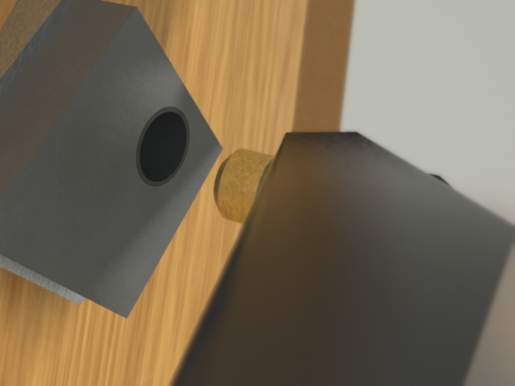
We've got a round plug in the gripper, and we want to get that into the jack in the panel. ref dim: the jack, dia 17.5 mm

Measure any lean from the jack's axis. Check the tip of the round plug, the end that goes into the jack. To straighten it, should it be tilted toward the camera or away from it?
Away from it

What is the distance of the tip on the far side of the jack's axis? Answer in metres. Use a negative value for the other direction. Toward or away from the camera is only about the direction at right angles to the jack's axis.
0.0051

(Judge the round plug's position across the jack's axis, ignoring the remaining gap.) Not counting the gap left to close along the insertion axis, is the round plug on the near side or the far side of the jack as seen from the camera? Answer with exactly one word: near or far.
far

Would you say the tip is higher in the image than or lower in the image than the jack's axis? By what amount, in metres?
Lower, 0.0031 m

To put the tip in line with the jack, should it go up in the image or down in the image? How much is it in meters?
Up, 0.0031 m

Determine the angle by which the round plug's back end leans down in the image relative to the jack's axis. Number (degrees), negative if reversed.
-4

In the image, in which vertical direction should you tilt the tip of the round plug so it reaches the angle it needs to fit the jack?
Up

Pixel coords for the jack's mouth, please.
[164, 147]

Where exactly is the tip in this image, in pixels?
[226, 181]

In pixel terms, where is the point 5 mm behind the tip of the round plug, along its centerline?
[244, 186]

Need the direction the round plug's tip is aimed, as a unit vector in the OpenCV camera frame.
[-0.90, -0.23, 0.36]

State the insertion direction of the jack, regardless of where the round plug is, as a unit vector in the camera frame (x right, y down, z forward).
[-0.86, -0.29, 0.42]

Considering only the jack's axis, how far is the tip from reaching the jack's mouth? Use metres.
0.0162 m

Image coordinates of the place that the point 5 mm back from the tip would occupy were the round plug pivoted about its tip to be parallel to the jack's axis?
[243, 187]

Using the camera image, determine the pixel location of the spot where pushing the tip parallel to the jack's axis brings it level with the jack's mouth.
[171, 163]
